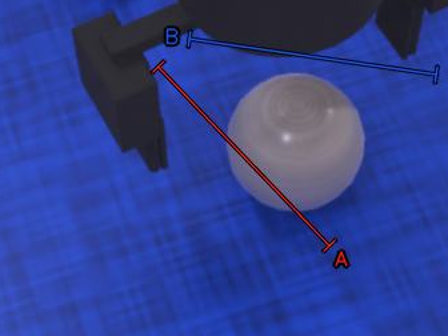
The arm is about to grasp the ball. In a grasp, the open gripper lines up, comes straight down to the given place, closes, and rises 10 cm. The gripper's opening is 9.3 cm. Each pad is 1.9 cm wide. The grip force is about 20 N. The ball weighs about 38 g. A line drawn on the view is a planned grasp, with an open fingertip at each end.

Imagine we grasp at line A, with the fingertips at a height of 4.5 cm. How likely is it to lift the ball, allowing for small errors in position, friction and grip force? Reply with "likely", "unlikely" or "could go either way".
unlikely
